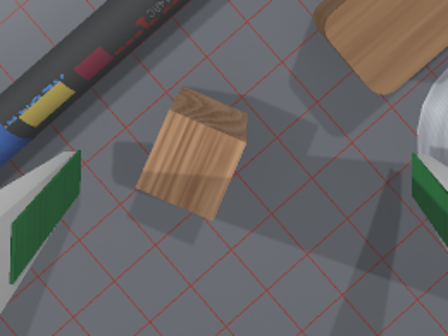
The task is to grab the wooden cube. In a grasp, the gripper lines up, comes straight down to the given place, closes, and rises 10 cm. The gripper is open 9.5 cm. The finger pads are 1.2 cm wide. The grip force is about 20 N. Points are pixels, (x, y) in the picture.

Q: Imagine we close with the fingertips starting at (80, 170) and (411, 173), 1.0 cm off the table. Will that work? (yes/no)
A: yes
